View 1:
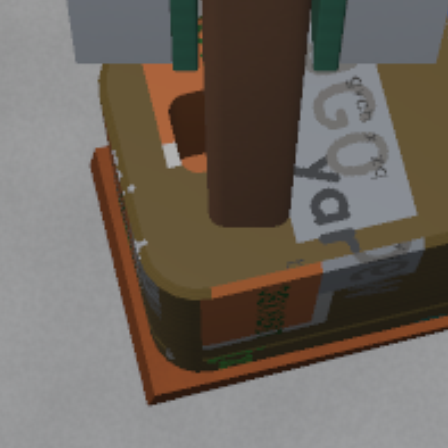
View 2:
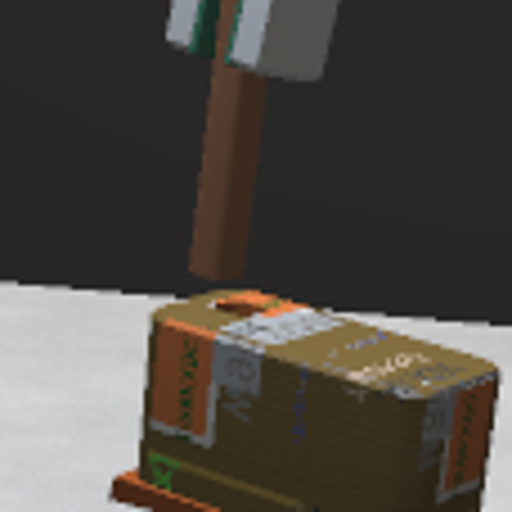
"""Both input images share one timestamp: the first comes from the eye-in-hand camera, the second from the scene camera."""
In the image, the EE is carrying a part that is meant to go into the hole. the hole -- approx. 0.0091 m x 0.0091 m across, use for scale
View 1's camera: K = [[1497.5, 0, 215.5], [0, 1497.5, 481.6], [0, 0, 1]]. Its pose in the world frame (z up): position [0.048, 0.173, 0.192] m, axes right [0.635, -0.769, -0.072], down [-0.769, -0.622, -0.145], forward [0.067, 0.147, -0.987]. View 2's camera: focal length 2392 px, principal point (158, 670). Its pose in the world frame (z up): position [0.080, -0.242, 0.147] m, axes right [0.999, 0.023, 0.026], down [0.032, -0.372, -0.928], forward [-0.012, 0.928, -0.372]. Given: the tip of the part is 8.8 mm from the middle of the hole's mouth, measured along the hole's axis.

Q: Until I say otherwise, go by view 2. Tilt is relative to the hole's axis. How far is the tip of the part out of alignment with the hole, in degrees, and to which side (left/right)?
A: 2 degrees, left
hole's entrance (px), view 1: (215, 127)
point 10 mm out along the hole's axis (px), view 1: (215, 88)
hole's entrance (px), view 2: (240, 308)
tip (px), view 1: (249, 188)
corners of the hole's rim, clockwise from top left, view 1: (164, 98), (246, 79), (266, 157), (184, 176)
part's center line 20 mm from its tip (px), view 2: (228, 169)

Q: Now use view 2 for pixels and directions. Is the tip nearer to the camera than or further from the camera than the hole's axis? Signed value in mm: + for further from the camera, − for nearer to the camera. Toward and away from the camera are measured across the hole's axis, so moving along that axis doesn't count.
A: -9.2
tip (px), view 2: (215, 274)
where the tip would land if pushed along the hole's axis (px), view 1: (247, 217)
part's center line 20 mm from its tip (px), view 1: (252, 97)

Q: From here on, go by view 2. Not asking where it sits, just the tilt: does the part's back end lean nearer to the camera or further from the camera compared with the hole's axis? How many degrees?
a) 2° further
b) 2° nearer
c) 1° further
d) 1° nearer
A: a

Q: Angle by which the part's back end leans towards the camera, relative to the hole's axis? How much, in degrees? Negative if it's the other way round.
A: -2

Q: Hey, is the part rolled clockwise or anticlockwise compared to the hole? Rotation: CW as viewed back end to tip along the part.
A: clockwise

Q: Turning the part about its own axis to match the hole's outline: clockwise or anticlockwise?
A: anticlockwise
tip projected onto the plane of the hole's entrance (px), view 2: (211, 319)

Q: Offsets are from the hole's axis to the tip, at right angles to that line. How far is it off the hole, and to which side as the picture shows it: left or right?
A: 5.4 mm to the left
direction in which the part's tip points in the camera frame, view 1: [0.01, 0.21, 0.98]

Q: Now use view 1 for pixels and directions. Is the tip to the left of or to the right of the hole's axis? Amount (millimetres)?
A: right, 3.7 mm

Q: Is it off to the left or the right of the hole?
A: right
